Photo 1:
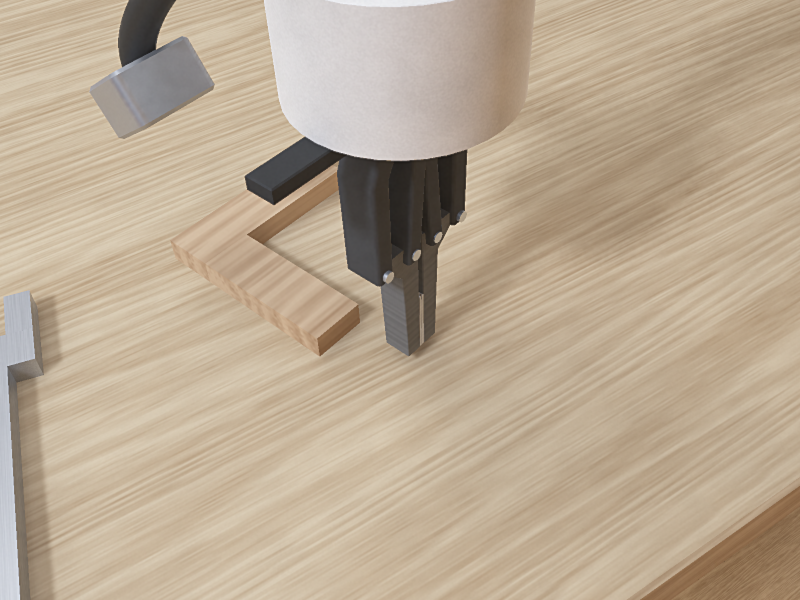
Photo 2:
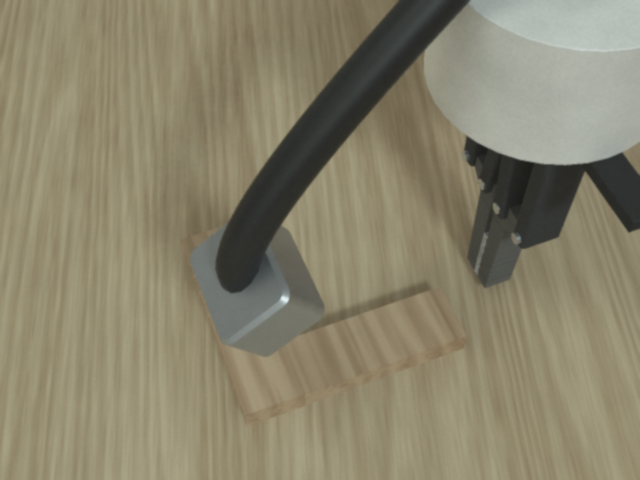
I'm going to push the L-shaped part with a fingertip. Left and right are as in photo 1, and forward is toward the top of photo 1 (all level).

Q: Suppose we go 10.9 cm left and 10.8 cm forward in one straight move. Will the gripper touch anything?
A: Yes
